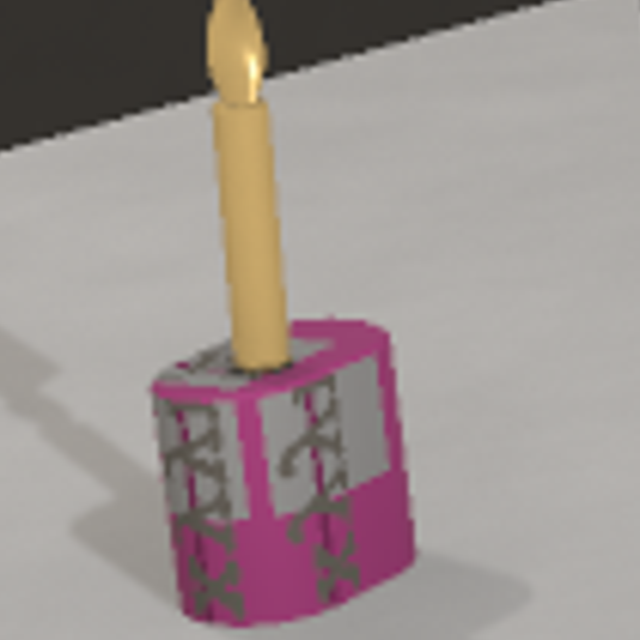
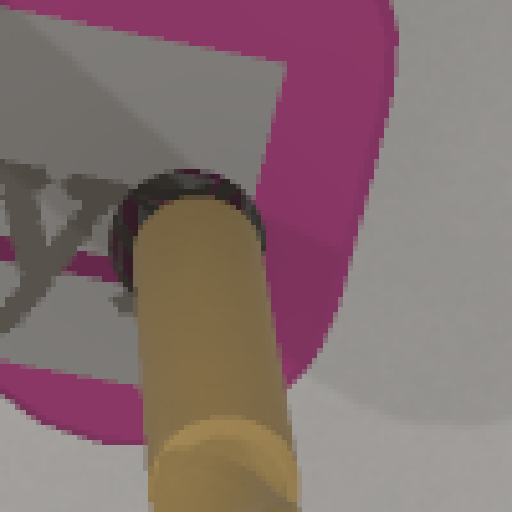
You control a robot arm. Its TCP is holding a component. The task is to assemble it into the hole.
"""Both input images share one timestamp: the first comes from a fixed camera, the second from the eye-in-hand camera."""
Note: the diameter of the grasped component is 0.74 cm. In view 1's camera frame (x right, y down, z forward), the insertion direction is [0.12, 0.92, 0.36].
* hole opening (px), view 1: [261, 366]
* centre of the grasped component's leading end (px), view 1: [263, 365]
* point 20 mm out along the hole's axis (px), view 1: [242, 219]
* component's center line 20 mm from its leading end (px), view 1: [249, 215]
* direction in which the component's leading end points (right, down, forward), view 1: [0.08, 0.94, 0.32]
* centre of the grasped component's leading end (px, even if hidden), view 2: [196, 253]
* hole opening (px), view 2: [187, 242]
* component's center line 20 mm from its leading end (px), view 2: [211, 380]
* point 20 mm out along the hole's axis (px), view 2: [196, 389]
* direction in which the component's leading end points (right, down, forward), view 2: [-0.05, -0.33, 0.94]
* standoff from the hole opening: 0.3 mm
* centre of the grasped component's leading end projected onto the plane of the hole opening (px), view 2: [196, 251]
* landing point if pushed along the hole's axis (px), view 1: [263, 368]
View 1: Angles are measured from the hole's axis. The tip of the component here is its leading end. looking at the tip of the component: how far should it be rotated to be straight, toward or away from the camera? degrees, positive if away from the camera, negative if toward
+3°
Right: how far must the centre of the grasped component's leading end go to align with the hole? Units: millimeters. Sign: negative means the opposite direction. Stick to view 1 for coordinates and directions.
-0.2
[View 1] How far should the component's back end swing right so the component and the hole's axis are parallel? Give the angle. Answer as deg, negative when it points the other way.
-2
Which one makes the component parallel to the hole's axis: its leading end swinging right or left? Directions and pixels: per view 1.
right
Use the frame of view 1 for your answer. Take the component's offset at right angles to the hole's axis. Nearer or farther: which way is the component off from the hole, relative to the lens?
Nearer
